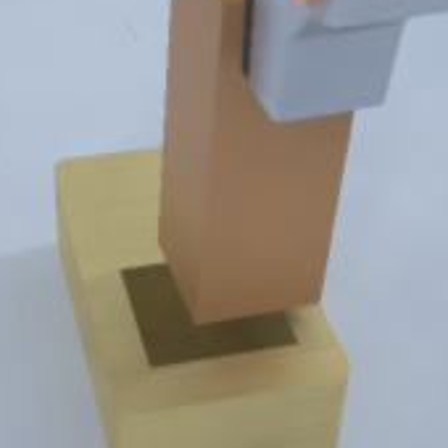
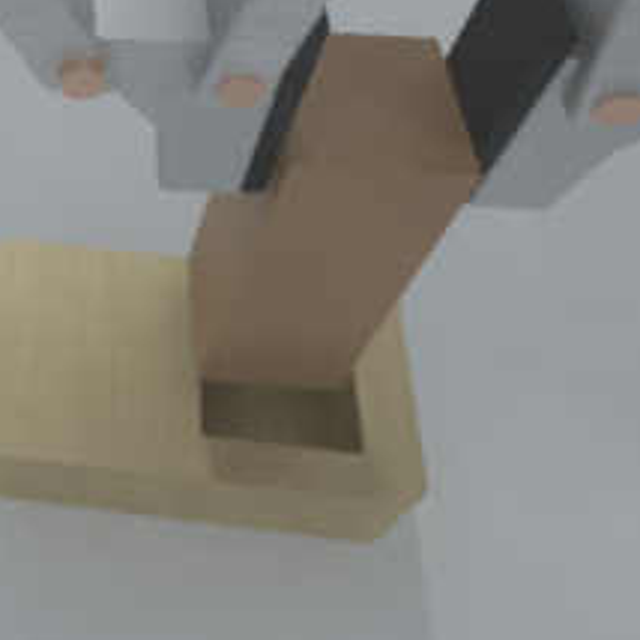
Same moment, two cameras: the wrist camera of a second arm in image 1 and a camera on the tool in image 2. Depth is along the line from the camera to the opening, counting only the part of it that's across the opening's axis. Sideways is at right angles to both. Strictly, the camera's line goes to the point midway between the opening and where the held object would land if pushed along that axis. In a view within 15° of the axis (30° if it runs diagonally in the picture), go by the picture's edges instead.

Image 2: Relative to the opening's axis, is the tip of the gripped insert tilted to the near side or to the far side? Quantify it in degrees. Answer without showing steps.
2° to the near side
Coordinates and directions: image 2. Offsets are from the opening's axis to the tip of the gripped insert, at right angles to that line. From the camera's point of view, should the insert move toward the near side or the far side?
Toward the near side.
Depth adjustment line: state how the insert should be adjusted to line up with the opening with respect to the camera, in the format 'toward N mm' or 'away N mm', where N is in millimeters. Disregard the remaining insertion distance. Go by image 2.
toward 4 mm
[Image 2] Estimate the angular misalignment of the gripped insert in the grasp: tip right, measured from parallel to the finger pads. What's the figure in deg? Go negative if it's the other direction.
-1
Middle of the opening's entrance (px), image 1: (205,305)
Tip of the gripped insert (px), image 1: (236,271)
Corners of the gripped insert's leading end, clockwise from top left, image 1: (157,241), (273,223), (320,303), (195,325)
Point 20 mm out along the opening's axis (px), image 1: (210,201)
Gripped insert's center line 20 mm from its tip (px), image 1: (248,166)
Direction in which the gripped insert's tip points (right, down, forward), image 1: [-0.04, 0.79, 0.61]
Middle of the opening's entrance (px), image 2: (276,369)
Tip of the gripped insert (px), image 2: (259,321)
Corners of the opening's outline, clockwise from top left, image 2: (197,291), (346,307), (363,454), (200,435)
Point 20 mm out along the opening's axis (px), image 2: (311,307)
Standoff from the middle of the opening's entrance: 3 mm
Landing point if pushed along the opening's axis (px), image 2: (254,331)
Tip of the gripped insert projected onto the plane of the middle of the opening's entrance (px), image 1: (235,287)
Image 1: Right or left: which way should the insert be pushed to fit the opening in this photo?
It should be pushed to the left.
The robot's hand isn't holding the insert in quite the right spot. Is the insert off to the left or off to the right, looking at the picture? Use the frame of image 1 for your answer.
It's off to the right.
